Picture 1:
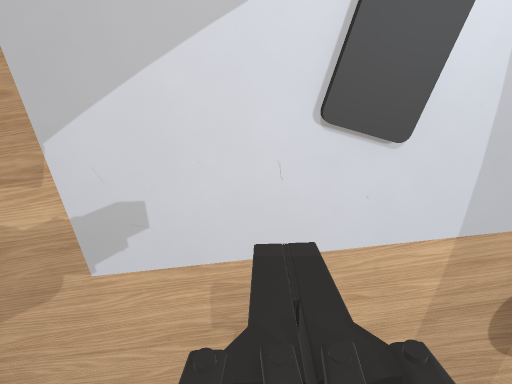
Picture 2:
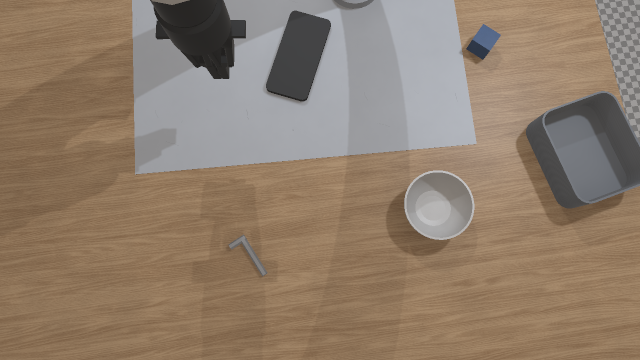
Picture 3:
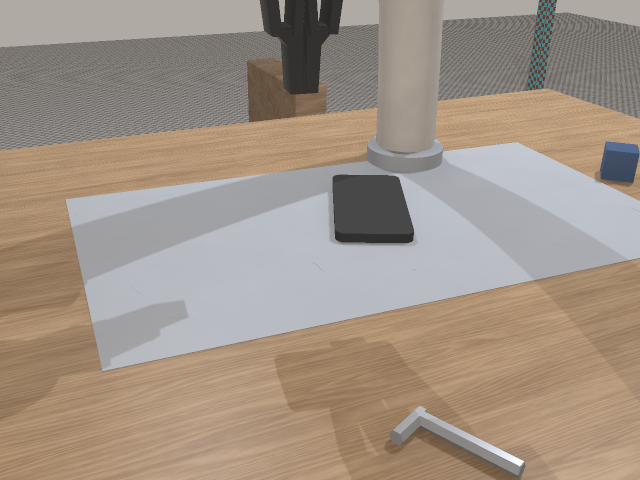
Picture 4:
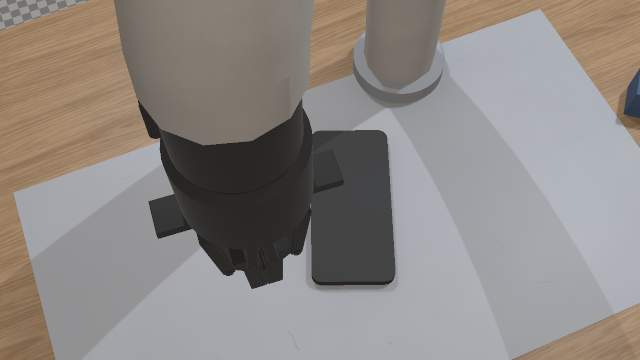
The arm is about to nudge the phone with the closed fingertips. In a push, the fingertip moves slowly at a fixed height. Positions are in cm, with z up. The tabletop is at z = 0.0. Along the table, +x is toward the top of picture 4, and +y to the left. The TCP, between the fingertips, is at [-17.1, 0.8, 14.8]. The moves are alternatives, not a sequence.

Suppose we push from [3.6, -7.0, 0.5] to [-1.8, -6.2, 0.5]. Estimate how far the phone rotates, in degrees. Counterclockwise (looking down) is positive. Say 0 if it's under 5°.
0

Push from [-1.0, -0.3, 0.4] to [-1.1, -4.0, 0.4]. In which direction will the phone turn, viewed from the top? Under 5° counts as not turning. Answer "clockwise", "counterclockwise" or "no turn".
clockwise

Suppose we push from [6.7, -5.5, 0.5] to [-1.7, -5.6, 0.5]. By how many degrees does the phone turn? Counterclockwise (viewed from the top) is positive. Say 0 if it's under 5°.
0

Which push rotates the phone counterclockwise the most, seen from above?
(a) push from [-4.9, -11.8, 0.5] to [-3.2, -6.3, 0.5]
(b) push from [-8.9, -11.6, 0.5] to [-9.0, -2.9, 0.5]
(a)
